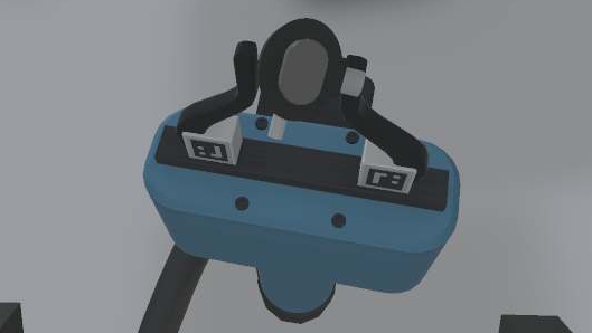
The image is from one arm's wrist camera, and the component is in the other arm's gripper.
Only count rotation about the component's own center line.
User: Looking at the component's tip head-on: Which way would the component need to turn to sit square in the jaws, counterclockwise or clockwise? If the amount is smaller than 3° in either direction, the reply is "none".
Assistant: counterclockwise
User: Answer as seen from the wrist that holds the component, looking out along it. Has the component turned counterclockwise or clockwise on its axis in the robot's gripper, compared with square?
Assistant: counterclockwise
